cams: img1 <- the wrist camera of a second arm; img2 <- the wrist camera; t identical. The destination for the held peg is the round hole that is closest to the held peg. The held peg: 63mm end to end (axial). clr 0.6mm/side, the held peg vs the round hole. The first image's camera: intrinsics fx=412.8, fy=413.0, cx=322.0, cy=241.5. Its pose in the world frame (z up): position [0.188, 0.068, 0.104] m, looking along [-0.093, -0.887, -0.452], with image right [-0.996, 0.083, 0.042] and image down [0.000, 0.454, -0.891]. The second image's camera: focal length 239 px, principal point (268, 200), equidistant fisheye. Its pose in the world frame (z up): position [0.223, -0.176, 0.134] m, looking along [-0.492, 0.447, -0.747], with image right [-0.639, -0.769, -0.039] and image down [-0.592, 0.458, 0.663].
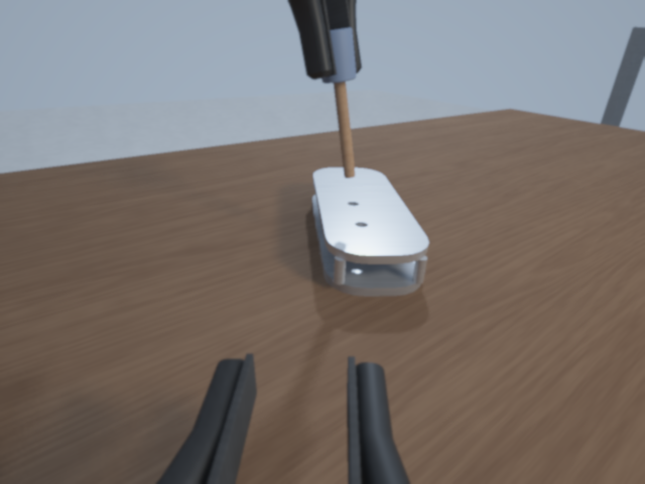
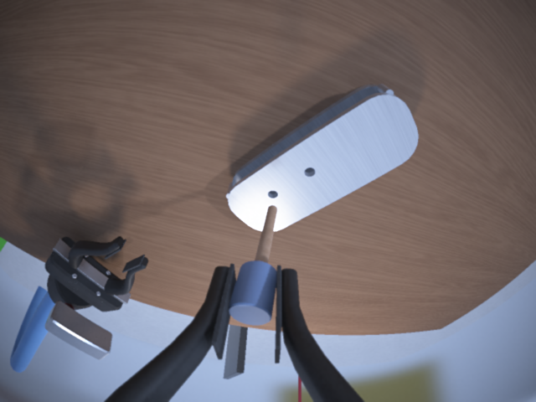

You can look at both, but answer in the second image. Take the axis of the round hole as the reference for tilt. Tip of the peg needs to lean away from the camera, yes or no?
No
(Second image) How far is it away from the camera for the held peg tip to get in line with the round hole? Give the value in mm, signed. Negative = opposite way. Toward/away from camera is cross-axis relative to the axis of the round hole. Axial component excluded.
8.8
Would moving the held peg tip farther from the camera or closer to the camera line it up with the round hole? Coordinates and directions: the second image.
Farther
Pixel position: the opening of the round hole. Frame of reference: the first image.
(361, 224)
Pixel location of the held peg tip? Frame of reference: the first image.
(349, 176)
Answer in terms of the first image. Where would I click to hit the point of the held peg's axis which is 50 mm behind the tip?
(337, 63)
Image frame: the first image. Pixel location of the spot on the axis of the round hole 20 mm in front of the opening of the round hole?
(365, 185)
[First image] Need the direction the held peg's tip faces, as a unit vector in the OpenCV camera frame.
[0.13, 0.88, 0.45]
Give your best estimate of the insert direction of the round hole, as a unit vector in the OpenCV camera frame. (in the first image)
[-0.04, 0.89, 0.45]
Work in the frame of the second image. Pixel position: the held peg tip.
(272, 209)
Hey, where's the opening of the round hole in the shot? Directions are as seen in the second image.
(272, 194)
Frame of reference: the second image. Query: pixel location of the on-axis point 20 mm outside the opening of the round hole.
(271, 217)
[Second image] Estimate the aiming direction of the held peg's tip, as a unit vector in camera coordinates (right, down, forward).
[0.14, -0.54, 0.83]
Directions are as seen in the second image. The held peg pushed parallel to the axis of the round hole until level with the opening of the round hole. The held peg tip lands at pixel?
(273, 183)
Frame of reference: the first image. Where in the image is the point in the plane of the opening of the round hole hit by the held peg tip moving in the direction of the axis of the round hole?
(346, 219)
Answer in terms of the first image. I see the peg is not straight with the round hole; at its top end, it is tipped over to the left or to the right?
It is tipped to the left.
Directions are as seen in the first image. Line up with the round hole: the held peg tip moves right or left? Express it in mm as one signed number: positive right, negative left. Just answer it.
7.6
